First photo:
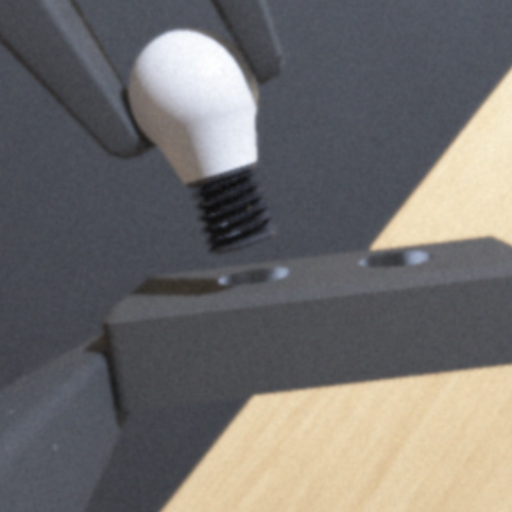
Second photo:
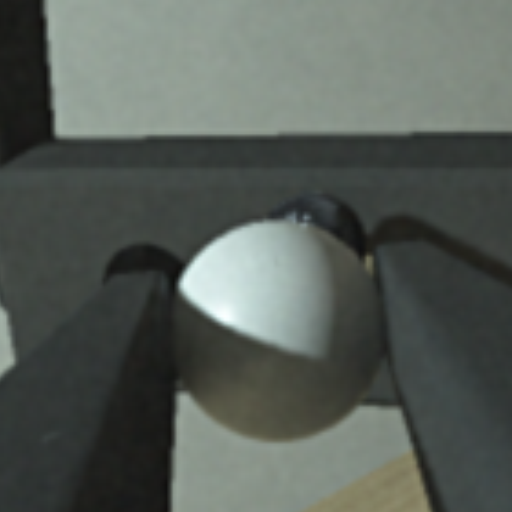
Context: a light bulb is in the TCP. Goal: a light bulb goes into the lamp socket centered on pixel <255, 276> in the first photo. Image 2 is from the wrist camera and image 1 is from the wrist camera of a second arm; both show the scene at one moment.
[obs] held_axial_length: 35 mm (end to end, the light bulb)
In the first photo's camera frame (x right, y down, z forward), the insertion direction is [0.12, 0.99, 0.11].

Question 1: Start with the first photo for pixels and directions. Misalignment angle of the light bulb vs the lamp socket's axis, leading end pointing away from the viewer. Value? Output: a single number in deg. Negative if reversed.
1
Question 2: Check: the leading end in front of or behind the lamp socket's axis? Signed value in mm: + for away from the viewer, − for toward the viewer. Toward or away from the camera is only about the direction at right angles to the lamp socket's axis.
-10.1
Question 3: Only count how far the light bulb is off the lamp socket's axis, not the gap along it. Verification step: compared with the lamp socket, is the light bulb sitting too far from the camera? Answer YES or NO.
NO
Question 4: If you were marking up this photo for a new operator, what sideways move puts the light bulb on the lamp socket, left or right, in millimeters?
Right, 1.1 mm
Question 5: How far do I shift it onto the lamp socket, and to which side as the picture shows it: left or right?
1.1 mm to the right
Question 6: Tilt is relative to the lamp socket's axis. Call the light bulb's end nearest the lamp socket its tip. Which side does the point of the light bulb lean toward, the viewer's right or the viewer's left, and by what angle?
The viewer's right, 11°
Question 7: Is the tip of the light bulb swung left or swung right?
It's swung right.
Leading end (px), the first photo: (244, 242)
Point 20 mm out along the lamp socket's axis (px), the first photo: (240, 165)
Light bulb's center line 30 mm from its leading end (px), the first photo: (183, 61)
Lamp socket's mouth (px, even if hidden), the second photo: (346, 300)
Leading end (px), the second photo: (315, 241)
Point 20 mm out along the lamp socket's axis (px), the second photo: (288, 378)
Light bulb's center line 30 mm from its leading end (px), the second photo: (267, 353)
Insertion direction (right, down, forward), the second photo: [0.36, -0.25, 0.90]
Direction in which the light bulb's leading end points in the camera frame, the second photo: [0.19, -0.21, 0.96]
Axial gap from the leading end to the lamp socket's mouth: 7.7 mm
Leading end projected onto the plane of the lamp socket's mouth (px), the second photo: (336, 217)
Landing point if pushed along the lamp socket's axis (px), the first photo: (250, 288)
